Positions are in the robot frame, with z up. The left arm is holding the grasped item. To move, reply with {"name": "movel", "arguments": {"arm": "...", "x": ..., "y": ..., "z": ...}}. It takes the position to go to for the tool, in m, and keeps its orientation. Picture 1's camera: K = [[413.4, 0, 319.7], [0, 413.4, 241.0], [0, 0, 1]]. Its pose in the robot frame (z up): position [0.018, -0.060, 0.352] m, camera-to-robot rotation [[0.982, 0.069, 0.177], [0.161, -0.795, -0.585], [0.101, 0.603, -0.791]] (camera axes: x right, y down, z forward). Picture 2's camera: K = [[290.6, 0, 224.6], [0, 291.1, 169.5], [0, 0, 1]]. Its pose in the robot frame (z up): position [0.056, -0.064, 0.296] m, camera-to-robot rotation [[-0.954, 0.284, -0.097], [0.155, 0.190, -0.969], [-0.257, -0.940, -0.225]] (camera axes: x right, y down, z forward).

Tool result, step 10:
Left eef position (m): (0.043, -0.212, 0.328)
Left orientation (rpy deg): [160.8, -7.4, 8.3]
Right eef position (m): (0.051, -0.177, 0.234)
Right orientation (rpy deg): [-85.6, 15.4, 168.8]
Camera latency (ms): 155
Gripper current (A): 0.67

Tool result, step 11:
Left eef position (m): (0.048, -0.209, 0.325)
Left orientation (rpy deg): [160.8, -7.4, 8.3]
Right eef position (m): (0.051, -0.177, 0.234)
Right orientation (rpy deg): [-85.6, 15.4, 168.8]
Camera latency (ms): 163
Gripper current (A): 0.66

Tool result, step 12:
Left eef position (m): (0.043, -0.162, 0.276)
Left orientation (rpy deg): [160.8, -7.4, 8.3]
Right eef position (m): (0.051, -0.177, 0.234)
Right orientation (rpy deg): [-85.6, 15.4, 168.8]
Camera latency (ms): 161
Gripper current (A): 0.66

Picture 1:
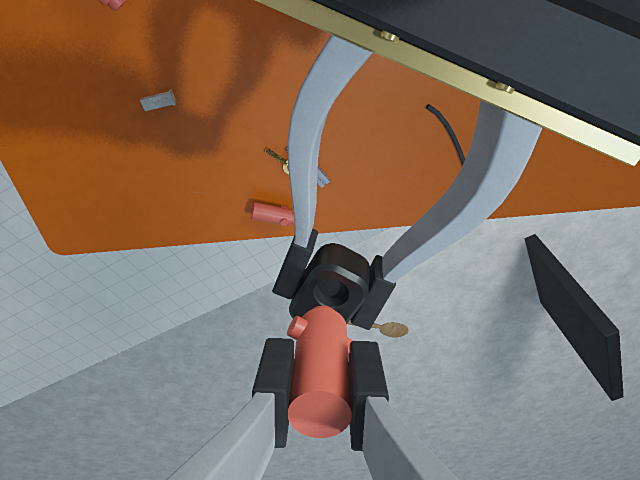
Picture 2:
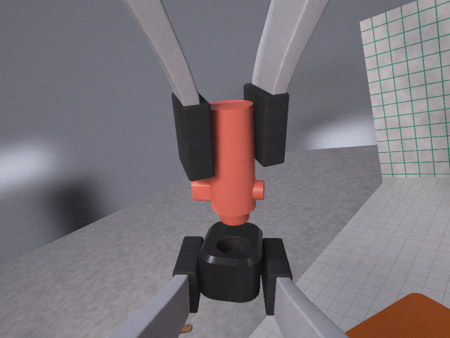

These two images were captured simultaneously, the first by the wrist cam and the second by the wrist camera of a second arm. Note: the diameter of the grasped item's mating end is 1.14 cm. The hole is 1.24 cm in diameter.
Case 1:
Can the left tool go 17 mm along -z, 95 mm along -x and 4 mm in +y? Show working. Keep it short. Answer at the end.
Now at (0.043, -0.162, 0.276)
Move by (-0.095, 0.004, -0.017)
x: 0.043 - 0.095 = -0.052
y: -0.162 + 0.004 = -0.158
z: 0.276 - 0.017 = 0.259
Final answer: {"name": "movel", "arguments": {"arm": "left", "x": -0.052, "y": -0.158, "z": 0.259}}

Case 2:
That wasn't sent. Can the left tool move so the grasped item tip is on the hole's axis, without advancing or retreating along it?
{"name": "movel", "arguments": {"arm": "left", "x": 0.044, "y": -0.157, "z": 0.276}}

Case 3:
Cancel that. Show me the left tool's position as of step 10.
(0.043, -0.212, 0.328)

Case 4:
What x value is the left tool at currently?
0.043
